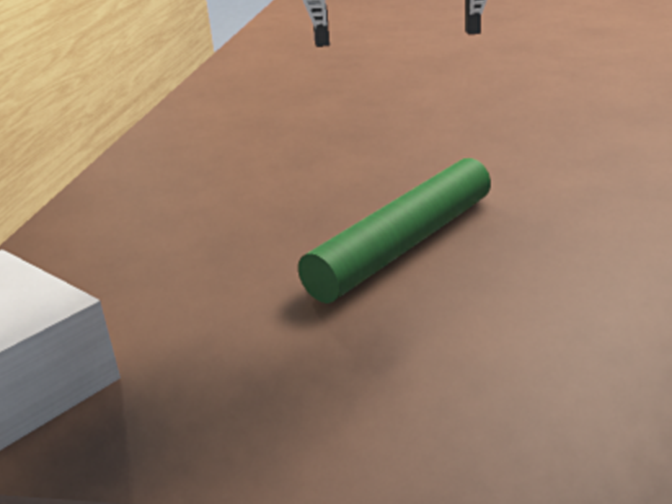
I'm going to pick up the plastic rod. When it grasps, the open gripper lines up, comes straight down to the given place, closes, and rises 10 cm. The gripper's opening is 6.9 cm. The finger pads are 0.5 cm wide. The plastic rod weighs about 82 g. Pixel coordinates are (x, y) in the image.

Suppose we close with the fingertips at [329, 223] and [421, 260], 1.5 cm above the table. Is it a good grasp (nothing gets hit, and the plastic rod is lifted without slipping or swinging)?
Yes
